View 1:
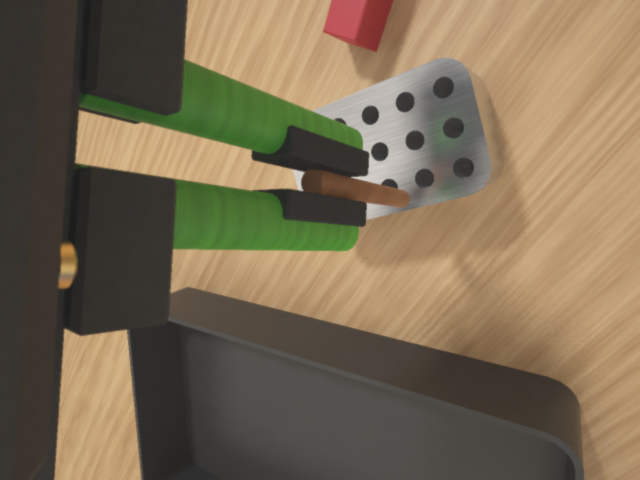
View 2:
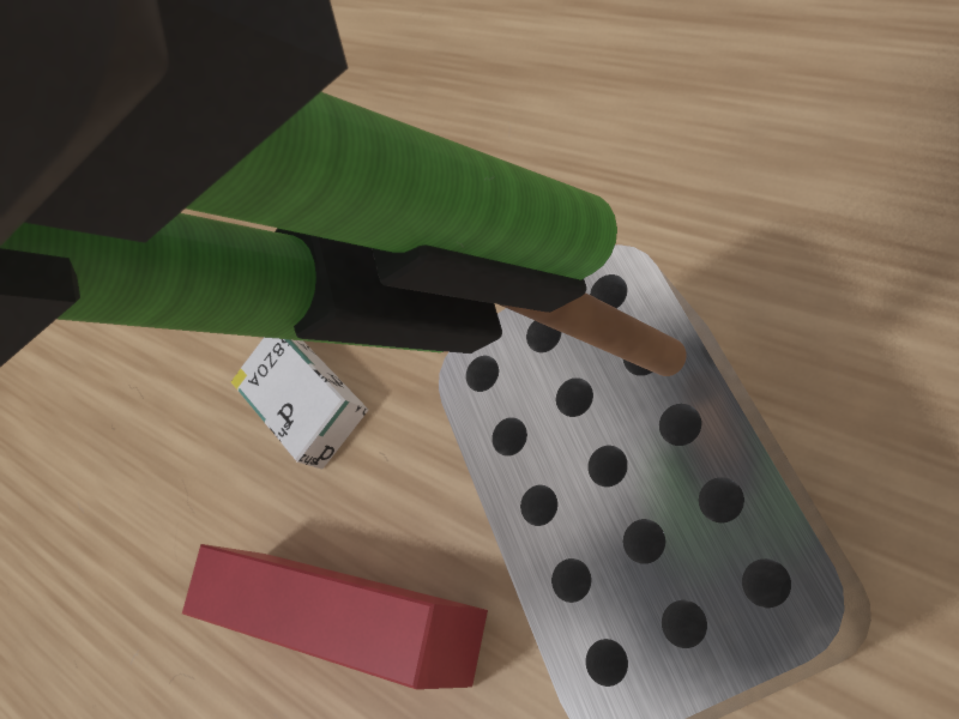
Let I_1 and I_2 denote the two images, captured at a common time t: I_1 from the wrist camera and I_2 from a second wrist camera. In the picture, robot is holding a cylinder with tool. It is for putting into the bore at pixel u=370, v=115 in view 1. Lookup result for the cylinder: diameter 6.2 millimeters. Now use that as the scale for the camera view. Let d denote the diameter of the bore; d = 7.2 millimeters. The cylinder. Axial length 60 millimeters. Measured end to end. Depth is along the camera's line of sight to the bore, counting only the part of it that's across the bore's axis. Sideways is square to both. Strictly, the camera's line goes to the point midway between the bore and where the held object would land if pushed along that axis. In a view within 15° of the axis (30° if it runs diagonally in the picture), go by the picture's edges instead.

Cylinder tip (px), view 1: (401, 198)
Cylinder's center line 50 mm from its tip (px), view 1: (332, 185)
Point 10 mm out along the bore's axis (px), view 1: (358, 113)
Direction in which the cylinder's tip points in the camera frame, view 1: [0.49, 0.00, 0.87]
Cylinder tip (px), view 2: (669, 357)
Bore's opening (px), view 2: (538, 505)
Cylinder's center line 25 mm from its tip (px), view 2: (584, 317)
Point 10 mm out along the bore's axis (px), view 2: (513, 496)
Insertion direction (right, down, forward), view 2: [0.48, 0.29, 0.83]
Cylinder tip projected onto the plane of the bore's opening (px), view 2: (685, 373)
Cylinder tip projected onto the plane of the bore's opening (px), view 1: (410, 195)
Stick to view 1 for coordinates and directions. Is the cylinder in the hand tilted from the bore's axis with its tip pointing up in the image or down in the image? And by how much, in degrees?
Down, 10°
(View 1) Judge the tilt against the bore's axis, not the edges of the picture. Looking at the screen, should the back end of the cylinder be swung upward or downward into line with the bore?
downward
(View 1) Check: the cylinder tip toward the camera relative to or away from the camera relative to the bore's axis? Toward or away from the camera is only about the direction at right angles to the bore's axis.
Toward
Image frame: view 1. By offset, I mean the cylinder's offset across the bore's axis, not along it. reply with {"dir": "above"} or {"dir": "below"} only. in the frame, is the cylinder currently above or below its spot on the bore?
{"dir": "below"}
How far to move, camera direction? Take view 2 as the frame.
11 mm away from the camera.
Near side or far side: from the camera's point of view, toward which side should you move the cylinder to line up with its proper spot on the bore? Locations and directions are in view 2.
Far side
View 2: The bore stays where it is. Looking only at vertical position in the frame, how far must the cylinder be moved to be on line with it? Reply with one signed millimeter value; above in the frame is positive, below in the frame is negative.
-32 mm
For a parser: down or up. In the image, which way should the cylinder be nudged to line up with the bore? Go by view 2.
down
